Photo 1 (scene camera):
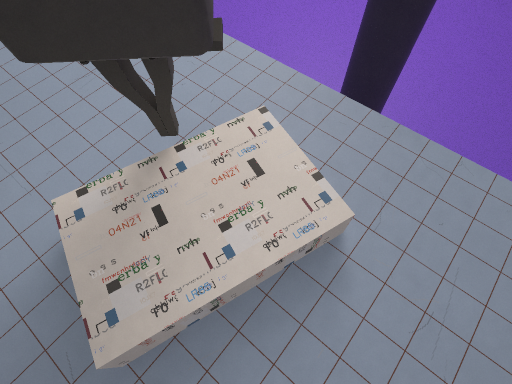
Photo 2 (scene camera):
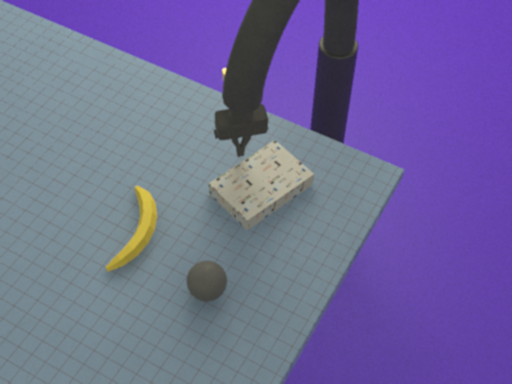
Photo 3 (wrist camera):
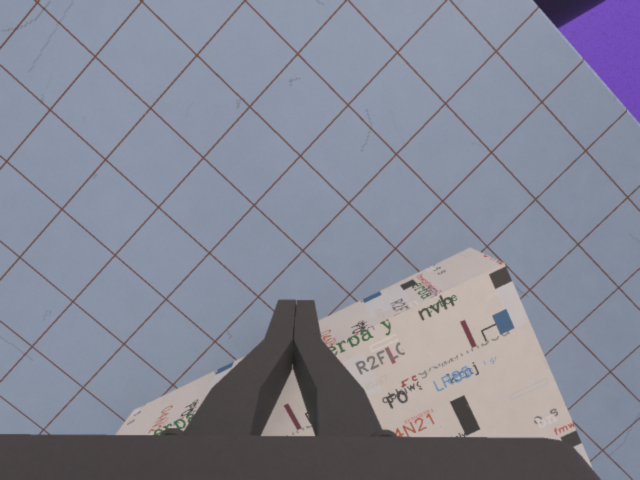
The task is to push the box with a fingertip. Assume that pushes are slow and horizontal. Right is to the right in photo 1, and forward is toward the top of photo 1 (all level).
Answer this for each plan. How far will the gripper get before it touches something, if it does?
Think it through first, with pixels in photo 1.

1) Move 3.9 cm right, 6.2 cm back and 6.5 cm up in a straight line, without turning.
Path of the gripper's tip: (170, 130) to (194, 138)
Height above the table: 3.1 cm to 9.6 cm
Nothing is in the way.
Answer: All the way
